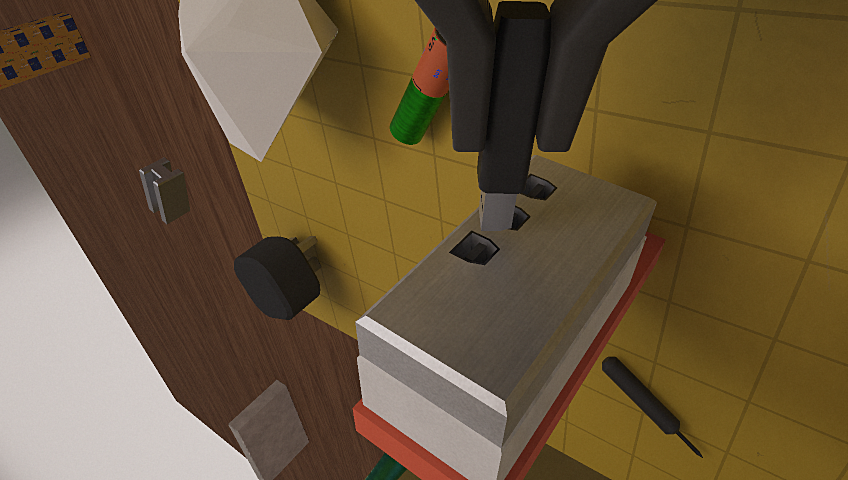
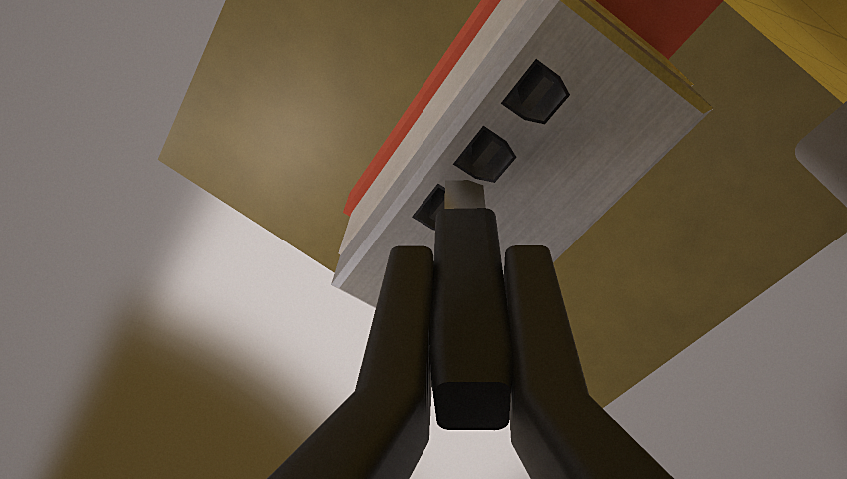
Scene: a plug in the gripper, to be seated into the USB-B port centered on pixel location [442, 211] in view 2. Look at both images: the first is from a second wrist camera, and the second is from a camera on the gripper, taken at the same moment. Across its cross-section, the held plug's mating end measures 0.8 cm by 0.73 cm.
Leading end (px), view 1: [494, 220]
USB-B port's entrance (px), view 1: [476, 249]
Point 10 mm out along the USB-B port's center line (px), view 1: [479, 217]
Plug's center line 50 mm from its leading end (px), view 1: [524, 11]
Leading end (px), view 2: [464, 197]
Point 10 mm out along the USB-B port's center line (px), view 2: [441, 238]
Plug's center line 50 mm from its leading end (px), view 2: [472, 405]
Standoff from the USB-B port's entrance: 4 mm
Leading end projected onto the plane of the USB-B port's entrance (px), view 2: [464, 187]
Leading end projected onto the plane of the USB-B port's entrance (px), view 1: [493, 233]
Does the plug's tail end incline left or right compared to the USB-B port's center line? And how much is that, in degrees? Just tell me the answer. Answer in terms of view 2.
Right, 1.0°
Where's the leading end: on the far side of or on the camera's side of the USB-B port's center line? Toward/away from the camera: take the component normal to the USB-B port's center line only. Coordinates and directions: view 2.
Camera's side
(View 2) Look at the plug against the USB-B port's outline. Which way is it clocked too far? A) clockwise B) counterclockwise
B
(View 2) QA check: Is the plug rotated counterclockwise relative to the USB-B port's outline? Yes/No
Yes
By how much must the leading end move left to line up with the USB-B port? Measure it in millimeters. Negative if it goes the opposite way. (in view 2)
4
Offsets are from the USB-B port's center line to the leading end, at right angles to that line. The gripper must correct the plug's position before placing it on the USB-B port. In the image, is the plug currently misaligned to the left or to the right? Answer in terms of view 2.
To the right
